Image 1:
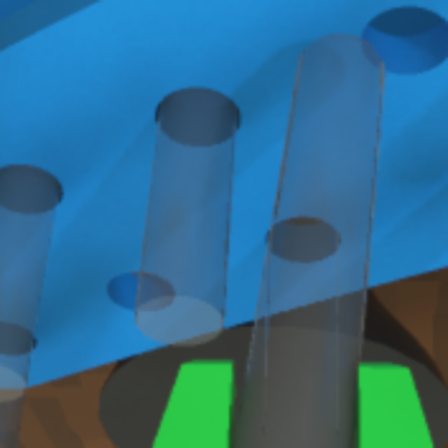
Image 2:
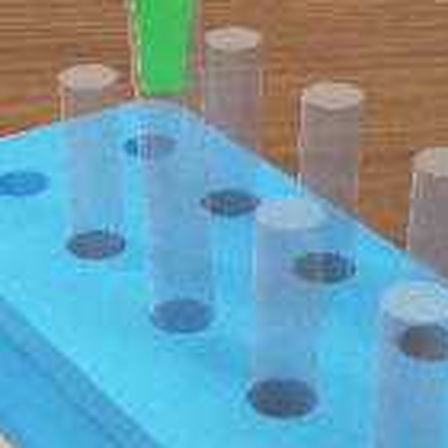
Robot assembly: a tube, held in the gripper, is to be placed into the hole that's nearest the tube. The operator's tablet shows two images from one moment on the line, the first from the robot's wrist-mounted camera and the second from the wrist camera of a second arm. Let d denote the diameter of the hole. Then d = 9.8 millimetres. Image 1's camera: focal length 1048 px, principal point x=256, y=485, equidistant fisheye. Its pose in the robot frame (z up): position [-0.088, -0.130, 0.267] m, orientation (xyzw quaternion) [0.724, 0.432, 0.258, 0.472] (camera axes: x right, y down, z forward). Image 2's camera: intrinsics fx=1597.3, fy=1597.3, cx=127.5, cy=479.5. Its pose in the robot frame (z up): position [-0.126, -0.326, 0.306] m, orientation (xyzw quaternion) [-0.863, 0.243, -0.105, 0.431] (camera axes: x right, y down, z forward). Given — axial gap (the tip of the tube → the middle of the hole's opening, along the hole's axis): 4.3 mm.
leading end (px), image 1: x=342, y=64
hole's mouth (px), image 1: x=407, y=41
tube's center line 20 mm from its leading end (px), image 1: x=324, y=202
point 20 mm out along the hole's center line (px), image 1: x=419, y=180
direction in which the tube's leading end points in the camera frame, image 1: [0.13, -0.88, 0.46]
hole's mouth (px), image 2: x=182, y=315
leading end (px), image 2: x=183, y=315
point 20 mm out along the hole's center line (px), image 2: x=181, y=193
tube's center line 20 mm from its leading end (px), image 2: x=175, y=196
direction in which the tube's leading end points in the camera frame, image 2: [0.08, 0.73, 0.68]
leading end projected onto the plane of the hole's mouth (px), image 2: x=183, y=341
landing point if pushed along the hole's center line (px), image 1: x=341, y=37
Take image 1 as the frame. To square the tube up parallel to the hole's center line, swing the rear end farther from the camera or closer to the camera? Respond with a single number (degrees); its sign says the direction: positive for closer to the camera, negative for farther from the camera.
-4
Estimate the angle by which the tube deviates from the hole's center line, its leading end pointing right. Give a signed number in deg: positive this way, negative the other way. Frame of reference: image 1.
5
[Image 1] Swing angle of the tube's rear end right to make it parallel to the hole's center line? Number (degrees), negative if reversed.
5
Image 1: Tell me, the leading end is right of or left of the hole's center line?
left
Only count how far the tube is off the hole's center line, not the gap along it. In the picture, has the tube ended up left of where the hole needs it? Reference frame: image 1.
Yes
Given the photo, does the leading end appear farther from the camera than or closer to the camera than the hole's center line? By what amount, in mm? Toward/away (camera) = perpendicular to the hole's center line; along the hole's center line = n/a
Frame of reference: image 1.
1 mm closer
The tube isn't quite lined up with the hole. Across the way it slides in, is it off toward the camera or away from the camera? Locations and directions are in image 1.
toward
